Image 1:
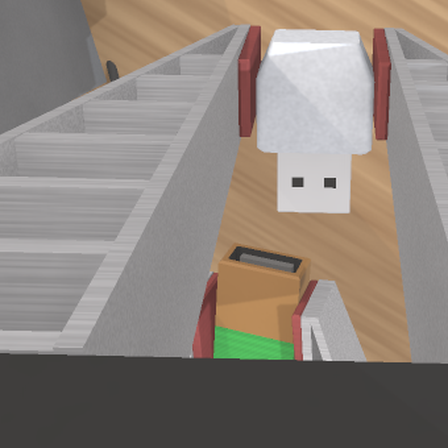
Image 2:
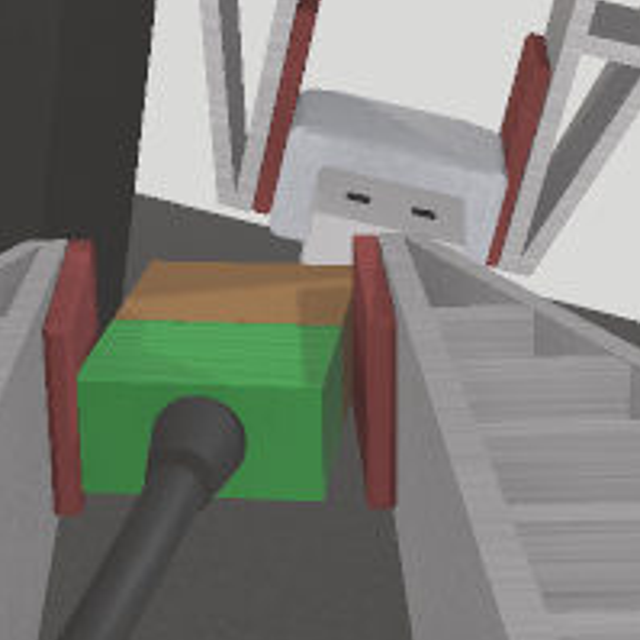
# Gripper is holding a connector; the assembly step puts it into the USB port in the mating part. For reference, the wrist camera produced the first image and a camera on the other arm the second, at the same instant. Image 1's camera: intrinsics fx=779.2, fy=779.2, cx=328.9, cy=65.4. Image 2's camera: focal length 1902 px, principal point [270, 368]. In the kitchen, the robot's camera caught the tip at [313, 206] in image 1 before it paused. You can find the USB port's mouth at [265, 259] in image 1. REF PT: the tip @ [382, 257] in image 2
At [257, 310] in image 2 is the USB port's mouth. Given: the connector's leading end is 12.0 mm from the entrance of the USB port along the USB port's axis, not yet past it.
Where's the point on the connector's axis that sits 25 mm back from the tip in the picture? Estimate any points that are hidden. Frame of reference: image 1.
[316, 66]

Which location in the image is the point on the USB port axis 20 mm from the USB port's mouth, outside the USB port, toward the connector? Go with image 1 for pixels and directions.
[273, 153]

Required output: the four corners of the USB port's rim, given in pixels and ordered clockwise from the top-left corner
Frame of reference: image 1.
[237, 245], [303, 259], [295, 273], [227, 258]

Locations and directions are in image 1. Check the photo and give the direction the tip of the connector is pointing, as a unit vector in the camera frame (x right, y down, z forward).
[-0.02, 0.94, 0.33]

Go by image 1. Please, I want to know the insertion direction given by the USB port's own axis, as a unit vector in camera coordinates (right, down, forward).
[-0.09, 0.95, 0.29]

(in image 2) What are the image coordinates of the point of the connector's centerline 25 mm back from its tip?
[390, 158]

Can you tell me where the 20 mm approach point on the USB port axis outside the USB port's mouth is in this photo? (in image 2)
[293, 230]

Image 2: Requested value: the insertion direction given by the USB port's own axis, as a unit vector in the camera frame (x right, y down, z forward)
[-0.14, 0.35, -0.93]

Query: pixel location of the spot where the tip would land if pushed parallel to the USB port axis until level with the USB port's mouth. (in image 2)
[368, 308]

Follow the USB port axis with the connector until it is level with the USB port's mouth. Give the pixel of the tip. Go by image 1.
[308, 269]

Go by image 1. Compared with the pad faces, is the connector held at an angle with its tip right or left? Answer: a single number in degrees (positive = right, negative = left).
0

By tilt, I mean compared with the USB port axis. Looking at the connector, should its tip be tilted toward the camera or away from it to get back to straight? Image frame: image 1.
toward

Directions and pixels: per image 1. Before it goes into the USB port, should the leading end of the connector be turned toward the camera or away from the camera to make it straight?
toward

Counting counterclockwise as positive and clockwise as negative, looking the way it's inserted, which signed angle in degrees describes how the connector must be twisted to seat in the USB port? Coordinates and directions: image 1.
-14°

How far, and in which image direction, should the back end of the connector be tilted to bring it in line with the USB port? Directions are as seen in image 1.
4° to the right

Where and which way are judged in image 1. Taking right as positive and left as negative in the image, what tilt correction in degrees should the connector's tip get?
-4°

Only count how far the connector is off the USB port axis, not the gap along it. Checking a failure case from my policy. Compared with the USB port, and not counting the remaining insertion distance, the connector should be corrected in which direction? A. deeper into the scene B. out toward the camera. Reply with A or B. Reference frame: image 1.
A

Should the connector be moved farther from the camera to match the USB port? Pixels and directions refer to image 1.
Yes

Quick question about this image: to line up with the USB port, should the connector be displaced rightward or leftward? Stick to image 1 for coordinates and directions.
It should be displaced leftward.

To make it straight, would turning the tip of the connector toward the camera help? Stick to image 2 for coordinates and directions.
Yes

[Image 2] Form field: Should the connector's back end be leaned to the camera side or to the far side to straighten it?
The back end should be leaned 2° to the far side.
